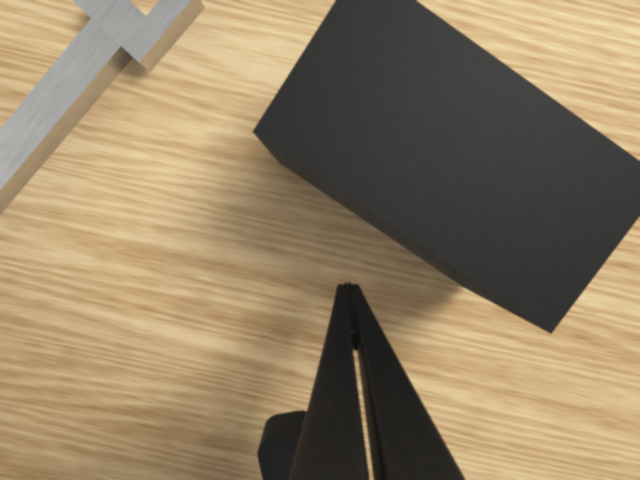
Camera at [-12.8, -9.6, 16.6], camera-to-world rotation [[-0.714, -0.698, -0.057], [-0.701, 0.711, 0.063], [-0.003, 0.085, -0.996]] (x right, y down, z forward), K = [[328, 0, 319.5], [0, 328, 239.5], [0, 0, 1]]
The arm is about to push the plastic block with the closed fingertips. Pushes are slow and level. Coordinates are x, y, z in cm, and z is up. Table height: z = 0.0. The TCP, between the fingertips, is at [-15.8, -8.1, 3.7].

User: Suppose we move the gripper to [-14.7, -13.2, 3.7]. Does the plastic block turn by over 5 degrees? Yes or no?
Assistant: No

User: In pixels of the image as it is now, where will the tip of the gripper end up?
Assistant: [420, 180]

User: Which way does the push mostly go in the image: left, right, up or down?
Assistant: up
